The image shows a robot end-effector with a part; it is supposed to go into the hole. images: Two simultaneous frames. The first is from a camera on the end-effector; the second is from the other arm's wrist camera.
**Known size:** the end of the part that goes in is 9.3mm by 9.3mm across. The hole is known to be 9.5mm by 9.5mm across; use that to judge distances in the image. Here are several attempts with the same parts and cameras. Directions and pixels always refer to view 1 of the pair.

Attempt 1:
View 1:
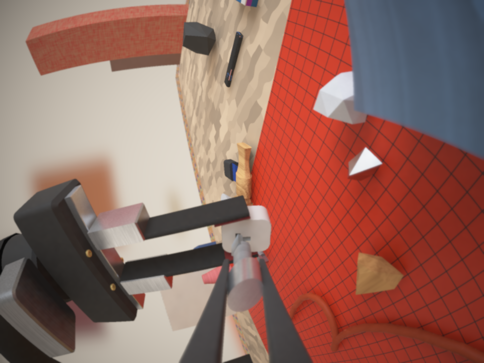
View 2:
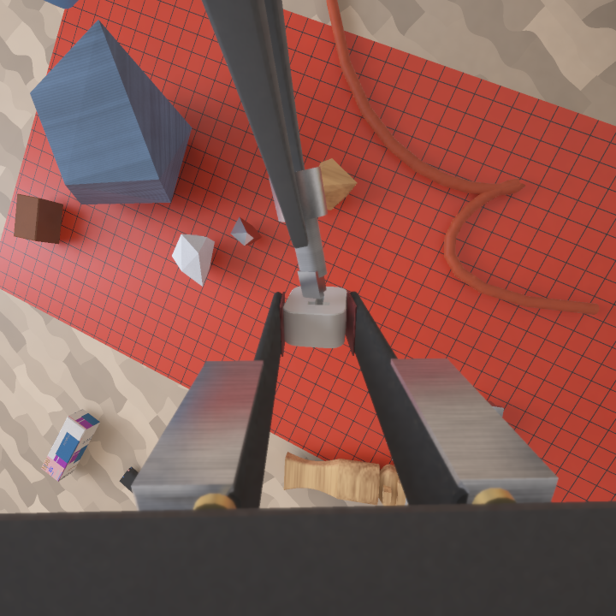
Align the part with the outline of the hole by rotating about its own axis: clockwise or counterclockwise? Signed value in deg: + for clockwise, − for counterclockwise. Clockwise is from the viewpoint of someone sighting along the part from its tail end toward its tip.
-27

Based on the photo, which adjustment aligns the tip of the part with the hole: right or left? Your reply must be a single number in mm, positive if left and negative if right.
-1.2

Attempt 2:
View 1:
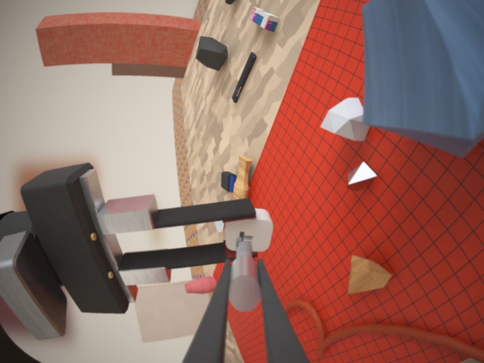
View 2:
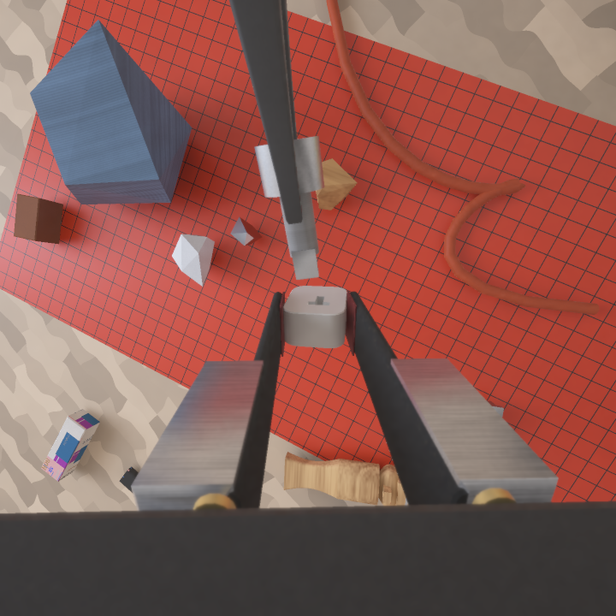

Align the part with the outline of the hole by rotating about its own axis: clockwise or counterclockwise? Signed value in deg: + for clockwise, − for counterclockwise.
7

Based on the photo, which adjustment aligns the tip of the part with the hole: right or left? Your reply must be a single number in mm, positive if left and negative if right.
-2.0

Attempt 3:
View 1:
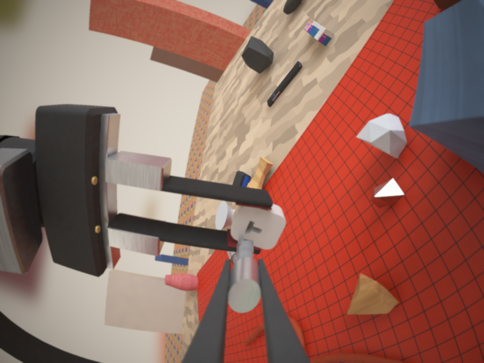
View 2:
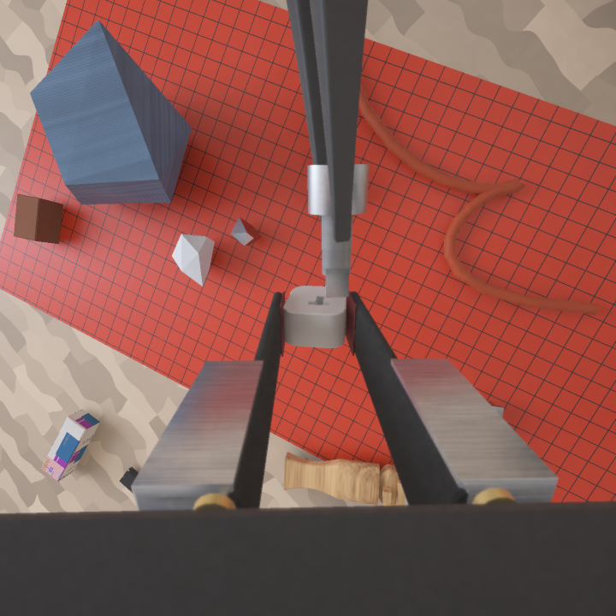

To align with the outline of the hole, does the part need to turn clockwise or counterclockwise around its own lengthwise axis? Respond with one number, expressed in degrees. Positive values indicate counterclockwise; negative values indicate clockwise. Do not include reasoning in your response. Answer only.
-11

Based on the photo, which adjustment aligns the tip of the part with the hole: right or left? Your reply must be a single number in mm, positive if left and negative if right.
-5.6

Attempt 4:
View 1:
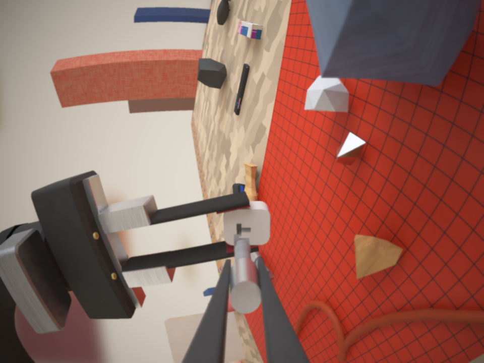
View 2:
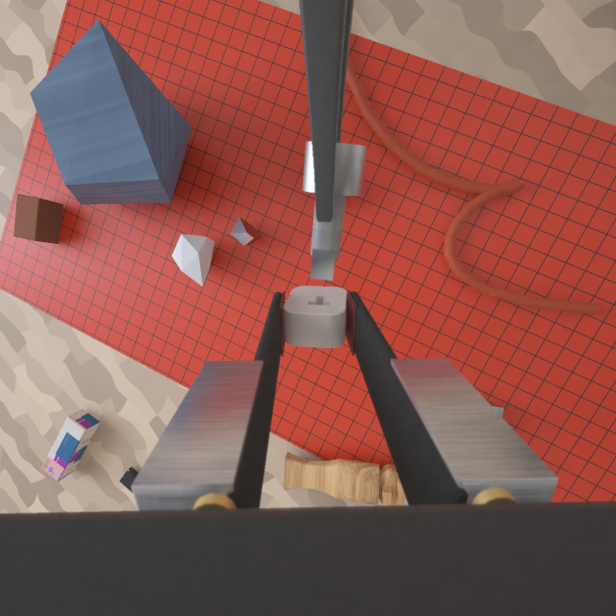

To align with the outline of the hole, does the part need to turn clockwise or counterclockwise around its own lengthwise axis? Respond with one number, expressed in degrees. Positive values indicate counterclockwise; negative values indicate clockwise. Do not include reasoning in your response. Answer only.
0

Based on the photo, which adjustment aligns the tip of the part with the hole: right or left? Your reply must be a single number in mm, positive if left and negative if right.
-1.4

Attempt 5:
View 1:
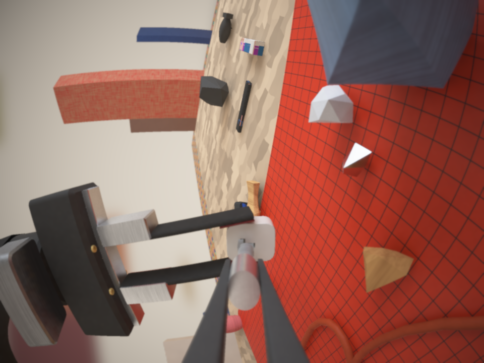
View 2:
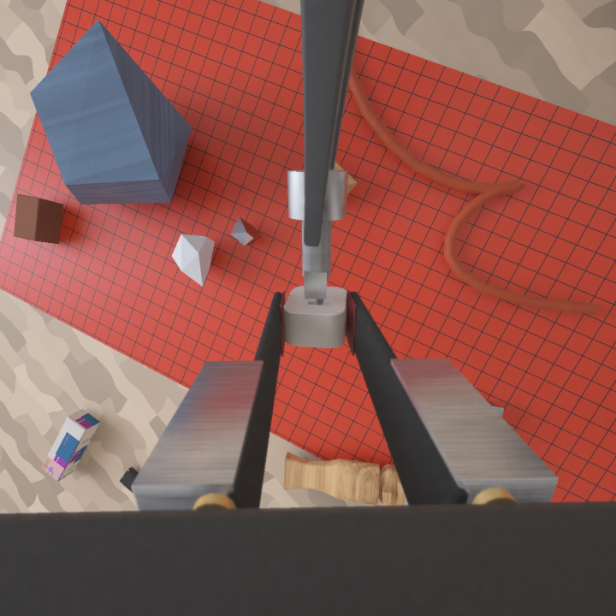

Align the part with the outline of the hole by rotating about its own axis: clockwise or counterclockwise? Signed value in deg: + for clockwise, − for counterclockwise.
3

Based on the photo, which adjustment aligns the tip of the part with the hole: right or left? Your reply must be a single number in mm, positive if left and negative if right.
-0.9

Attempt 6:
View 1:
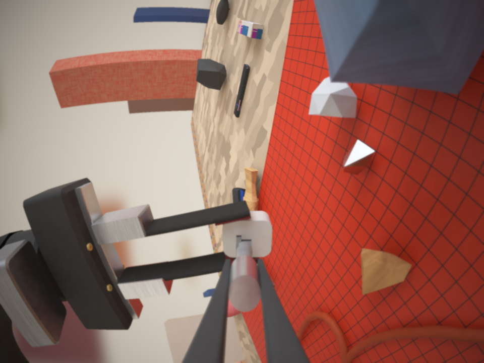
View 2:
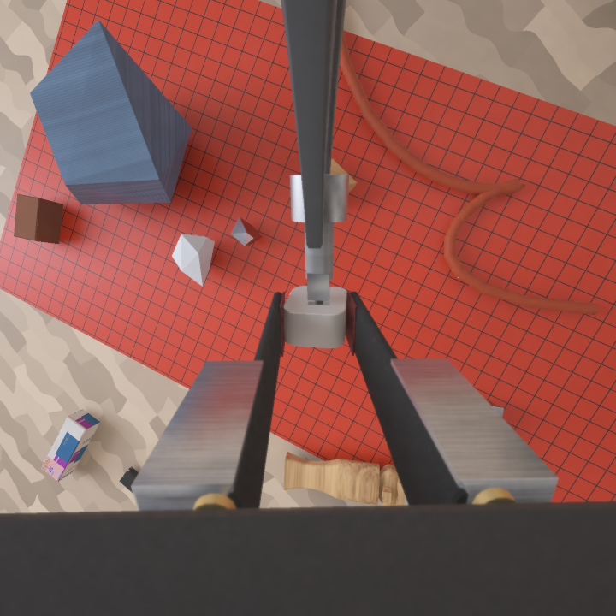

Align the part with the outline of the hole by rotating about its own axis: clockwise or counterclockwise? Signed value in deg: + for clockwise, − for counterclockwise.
0

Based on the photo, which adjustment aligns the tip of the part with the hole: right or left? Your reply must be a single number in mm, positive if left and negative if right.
0.0
